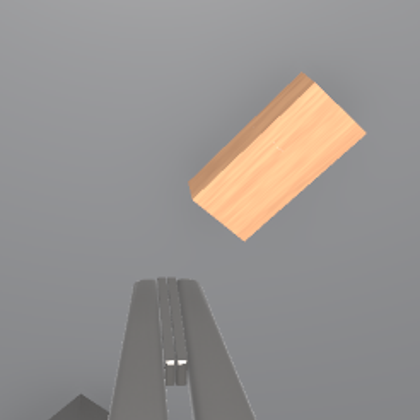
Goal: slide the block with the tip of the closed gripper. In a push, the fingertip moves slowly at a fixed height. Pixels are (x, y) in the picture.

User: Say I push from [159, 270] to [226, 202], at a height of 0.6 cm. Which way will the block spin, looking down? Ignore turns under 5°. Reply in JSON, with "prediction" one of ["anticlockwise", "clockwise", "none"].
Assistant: {"prediction": "none"}
